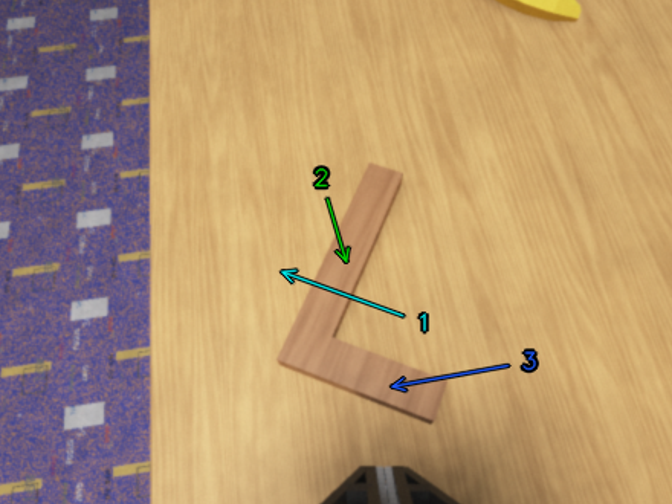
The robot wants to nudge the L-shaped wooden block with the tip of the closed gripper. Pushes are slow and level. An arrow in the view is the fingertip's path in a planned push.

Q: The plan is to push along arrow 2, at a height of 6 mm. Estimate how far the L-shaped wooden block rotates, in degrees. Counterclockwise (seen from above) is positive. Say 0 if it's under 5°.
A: -14
